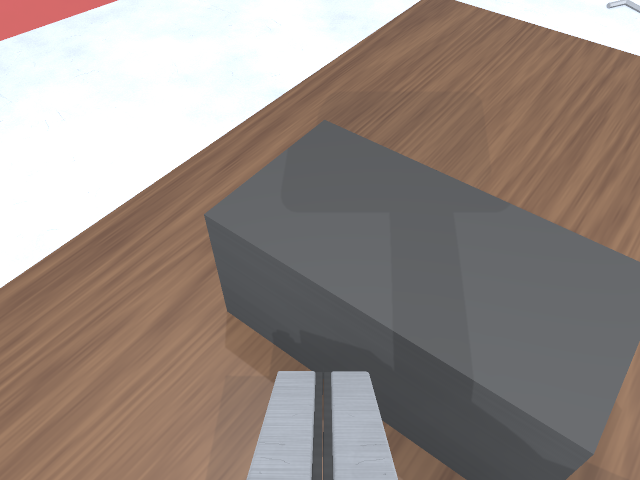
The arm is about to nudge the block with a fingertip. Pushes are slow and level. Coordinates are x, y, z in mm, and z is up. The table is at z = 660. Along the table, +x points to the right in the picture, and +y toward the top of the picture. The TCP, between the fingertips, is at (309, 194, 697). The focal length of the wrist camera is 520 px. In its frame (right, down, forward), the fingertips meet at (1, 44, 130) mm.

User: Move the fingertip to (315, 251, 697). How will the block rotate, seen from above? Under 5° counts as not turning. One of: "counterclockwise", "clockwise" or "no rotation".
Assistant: clockwise
